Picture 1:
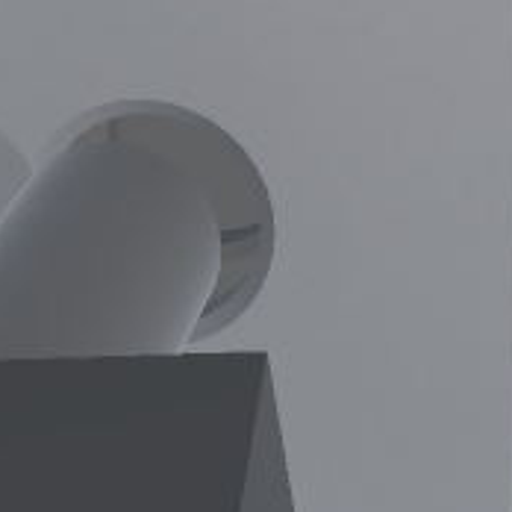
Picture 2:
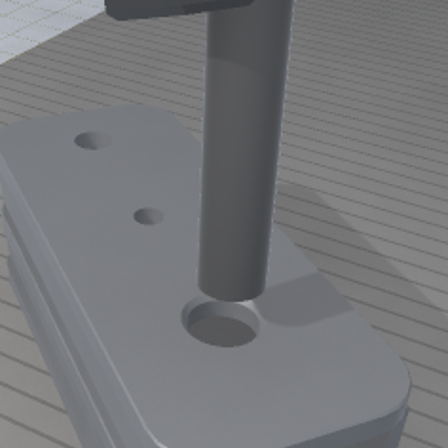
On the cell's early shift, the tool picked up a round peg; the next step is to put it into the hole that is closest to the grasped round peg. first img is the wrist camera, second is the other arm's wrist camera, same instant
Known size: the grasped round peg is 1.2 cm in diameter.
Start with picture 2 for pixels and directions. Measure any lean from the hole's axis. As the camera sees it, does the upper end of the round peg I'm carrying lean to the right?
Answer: No
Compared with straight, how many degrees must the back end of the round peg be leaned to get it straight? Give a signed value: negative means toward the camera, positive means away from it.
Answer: -2°
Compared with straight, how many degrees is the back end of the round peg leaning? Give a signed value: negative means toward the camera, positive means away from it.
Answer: +2°
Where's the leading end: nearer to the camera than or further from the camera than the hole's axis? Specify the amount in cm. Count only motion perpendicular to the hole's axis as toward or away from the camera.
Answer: 0.11 cm nearer
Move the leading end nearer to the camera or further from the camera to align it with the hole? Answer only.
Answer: further
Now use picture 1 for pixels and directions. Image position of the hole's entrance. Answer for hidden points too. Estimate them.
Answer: (148, 225)
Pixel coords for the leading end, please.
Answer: (116, 243)
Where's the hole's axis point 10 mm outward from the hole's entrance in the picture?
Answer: (116, 269)
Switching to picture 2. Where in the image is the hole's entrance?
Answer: (223, 318)
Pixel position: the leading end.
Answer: (231, 281)
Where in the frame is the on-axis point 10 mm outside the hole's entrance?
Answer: (228, 273)
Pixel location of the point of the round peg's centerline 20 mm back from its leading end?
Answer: (238, 176)
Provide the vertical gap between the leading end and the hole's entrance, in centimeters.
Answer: 0.92
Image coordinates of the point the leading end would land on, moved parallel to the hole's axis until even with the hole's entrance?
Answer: (227, 322)
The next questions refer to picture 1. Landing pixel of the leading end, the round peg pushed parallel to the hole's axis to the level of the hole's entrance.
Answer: (146, 205)
